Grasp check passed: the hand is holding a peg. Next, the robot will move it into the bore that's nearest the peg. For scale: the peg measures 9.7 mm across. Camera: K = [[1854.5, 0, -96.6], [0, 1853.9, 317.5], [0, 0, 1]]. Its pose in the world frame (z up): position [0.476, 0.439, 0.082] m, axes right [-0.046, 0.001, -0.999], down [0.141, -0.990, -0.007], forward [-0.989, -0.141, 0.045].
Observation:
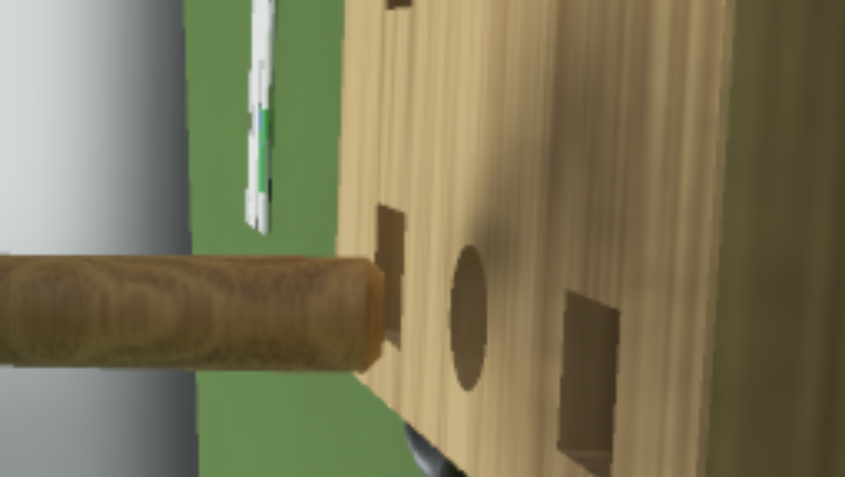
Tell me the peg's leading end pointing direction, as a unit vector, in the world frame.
[0.18, 0.02, -0.98]

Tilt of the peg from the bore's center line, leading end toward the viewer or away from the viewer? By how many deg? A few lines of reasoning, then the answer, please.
If it were straight, the peg would be seen about 78° from end-on
It's seen about 88° from end-on
Its back end leans 88 - 78 = 10° away from the viewer, so its leading end points toward the viewer
=> 10° toward

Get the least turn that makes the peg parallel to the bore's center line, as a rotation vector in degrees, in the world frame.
[-1, 10, 0]

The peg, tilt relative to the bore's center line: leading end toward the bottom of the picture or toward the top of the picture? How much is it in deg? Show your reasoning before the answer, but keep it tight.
Leading end at [382, 315]
30 mm back along its center line: [23, 310]
If it were straight, that would be at [19, 312]
The difference has a component of 2.1 px toward the top of the picture
At about 11.79 px/mm, that's 2.1 / 11.79 = 0.2 mm
Its back end leans asin(0.2 / 30) = 0° that way
=> 0°

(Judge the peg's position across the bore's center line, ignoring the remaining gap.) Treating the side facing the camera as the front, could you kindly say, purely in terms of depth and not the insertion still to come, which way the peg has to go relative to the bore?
Toward the front

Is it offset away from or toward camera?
Away

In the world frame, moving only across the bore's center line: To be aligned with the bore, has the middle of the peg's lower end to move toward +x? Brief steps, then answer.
Move toward the bottom of the picture ≈ 0.2 mm, along [0.14, -0.99, 0.00]
Move away from the viewer ≈ -4.7 mm, along [-0.99, -0.14, 0.00]
x: 0.2 × 0.14 + -4.7 × -0.99 = 4.7 mm
=> yes
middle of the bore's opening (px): [467, 317]
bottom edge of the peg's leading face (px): [382, 356]
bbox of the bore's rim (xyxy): [449, 244, 487, 391]
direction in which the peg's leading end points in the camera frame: [0.98, 0.01, -0.22]
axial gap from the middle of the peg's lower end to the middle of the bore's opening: 5.7 mm
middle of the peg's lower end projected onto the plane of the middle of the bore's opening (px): [453, 315]
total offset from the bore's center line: 4.7 mm
